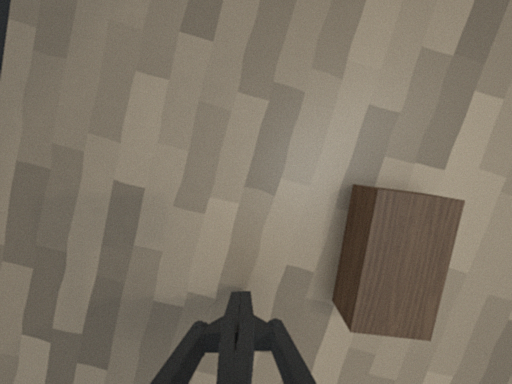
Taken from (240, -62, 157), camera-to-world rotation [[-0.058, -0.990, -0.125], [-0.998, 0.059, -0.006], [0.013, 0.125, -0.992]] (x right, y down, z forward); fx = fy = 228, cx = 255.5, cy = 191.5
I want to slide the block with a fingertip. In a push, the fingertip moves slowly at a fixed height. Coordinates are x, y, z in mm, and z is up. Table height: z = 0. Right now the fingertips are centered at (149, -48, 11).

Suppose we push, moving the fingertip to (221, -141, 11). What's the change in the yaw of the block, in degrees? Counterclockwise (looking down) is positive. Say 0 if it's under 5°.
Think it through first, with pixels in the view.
The push goes from (241, 298) to (377, 185).
In the view, it goes mostly right.
The center of mass is at (389, 257). Projected to the push's height, it's at (385, 254).
The push's line passes above the center of mass.
Pushing right, above the center of mass, turns it clockwise.
Answer: -20

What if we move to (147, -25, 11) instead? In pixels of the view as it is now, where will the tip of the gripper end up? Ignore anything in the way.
(206, 303)

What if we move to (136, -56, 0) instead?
(253, 305)

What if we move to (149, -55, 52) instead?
(250, 344)
